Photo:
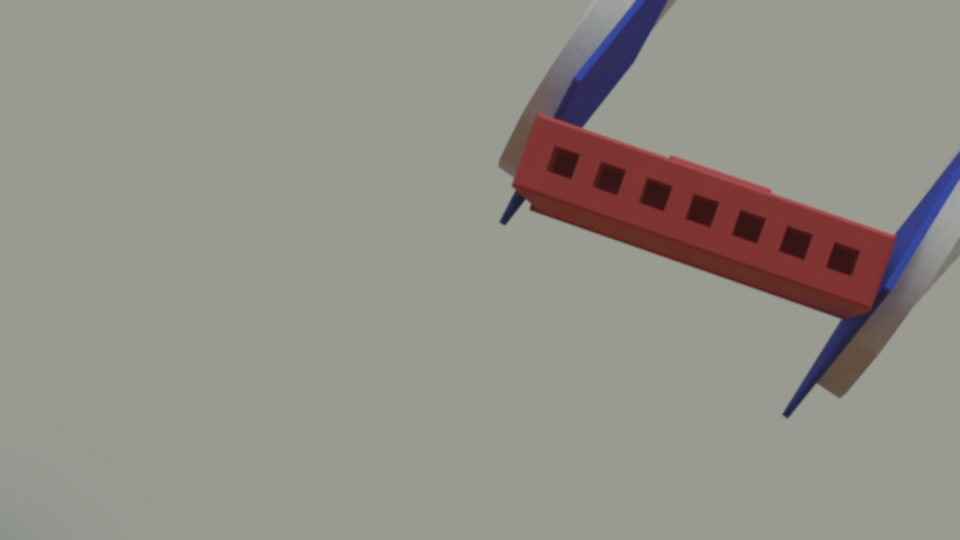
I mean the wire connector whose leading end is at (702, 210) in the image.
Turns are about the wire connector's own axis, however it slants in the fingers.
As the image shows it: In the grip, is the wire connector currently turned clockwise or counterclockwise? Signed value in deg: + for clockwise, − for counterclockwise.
-15
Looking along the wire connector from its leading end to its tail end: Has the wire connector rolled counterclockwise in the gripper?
Yes
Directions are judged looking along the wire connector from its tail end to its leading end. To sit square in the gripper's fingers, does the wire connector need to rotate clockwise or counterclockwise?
Counterclockwise
